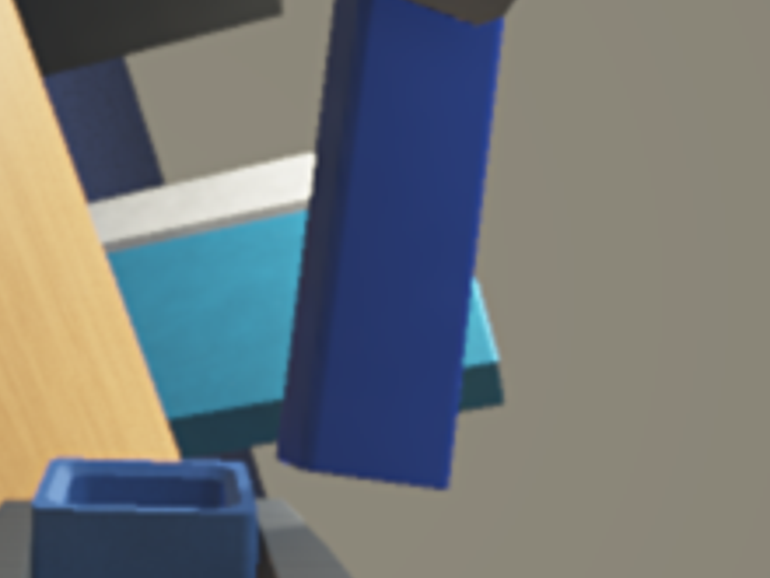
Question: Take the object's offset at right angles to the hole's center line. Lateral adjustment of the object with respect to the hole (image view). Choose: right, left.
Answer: Left

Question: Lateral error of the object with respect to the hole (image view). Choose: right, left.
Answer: Right

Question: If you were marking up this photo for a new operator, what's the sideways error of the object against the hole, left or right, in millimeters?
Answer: Right, 25.5 mm

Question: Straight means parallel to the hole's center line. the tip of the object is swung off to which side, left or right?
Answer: left

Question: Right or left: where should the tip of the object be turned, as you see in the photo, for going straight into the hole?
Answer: right

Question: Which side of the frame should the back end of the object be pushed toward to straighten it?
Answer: Left

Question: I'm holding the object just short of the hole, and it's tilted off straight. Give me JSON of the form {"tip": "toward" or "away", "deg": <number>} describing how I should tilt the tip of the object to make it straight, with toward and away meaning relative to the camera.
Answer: {"tip": "away", "deg": 9}
